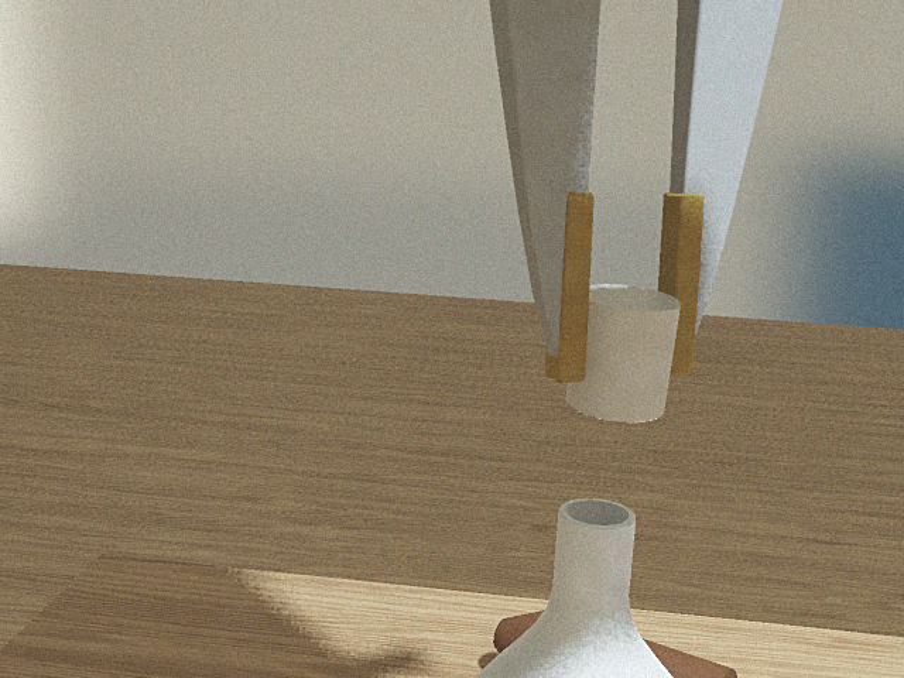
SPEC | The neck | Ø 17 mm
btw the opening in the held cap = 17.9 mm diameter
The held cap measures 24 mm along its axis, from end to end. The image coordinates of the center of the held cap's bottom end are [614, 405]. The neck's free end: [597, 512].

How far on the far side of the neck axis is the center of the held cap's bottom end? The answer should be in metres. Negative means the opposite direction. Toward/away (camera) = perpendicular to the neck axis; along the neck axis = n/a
-0.0027

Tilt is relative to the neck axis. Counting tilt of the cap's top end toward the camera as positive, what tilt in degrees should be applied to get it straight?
-2.8°

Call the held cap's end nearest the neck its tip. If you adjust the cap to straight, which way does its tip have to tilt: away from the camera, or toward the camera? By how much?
Toward the camera, 2.8 degrees

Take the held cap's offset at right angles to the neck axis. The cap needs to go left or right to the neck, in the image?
Left

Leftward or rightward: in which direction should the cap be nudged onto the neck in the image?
Leftward

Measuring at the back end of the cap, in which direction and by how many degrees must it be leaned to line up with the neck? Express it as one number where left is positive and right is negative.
+2.8°

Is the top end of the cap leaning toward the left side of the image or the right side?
Right side

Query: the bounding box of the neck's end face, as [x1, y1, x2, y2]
[558, 497, 635, 528]

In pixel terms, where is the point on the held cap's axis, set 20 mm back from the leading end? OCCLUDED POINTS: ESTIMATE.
[627, 314]

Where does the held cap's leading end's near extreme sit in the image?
[613, 421]

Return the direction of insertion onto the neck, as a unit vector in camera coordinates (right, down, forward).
[-0.05, 0.97, 0.24]

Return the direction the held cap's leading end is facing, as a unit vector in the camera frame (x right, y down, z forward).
[-0.09, 0.95, 0.29]

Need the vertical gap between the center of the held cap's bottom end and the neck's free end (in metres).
0.0257 m

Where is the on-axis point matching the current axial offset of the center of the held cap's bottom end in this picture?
[606, 400]

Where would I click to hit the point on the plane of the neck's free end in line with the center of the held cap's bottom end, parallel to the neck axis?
[604, 518]
